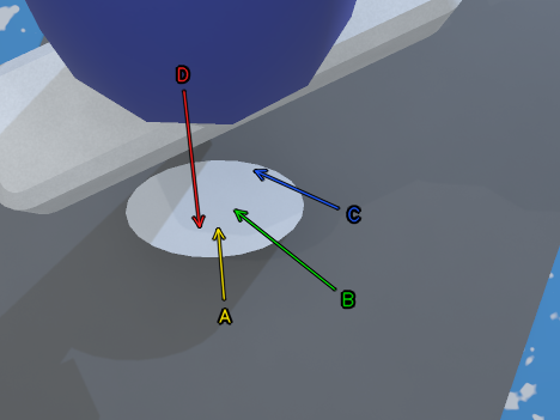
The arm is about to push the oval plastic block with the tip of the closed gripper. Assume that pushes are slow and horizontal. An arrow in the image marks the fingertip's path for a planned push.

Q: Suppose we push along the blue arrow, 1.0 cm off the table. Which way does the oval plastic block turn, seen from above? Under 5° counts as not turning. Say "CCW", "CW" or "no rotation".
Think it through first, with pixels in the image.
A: The push goes from [337, 208] to [255, 171].
In the image, it goes mostly left.
The center of mass is at [216, 210].
The push's line passes above the center of mass.
Pushing left, above the center of mass, turns it counterclockwise.
Answer: CCW
